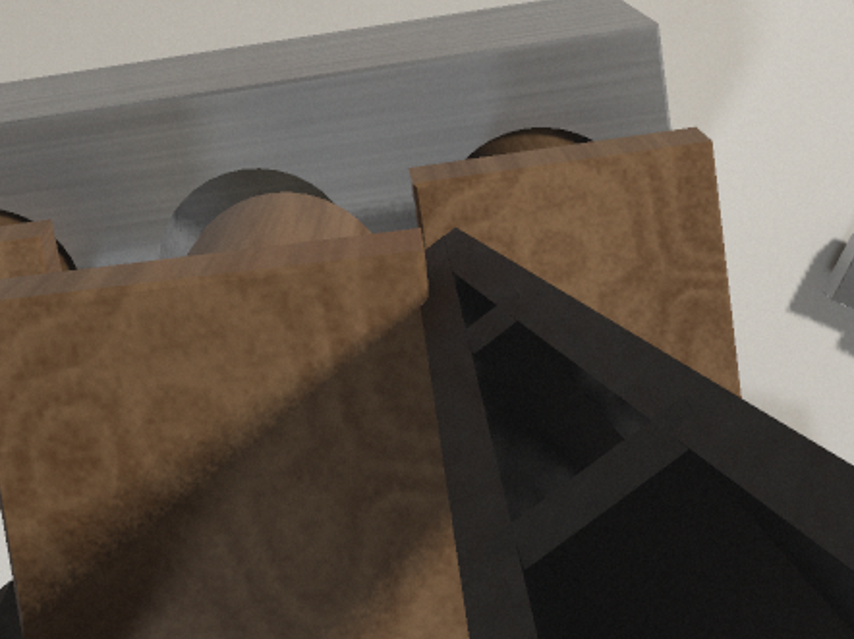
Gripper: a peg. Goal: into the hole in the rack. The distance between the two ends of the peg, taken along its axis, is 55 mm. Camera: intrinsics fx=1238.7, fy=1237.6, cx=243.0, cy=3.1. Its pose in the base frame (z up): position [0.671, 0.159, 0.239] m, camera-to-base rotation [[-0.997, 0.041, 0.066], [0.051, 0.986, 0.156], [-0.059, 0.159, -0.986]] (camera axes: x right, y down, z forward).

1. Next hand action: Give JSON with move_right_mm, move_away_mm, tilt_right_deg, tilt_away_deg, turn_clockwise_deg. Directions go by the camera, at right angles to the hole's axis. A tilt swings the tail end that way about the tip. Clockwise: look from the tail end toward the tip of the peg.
{"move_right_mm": -4.6, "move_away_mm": 10.3, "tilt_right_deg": 5, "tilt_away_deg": 5, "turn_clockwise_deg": 0}
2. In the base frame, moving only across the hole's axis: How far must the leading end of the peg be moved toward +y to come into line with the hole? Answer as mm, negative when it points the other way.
9.6
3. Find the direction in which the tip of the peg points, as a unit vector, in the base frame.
[-0.07, 0.09, -0.99]
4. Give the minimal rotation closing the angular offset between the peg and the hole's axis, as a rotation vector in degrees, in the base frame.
[-5, -4, 0]
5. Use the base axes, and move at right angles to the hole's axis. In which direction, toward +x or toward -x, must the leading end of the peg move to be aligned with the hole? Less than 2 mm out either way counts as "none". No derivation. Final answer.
+x
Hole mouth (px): (258,264)
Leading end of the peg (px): (287,299)
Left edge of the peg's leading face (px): (181,285)
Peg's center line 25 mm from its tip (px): (265,371)
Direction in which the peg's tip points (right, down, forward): [0.13, -0.07, 0.99]
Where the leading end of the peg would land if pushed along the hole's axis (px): (293,205)
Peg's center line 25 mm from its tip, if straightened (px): (282,391)
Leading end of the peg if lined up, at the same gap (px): (244,371)
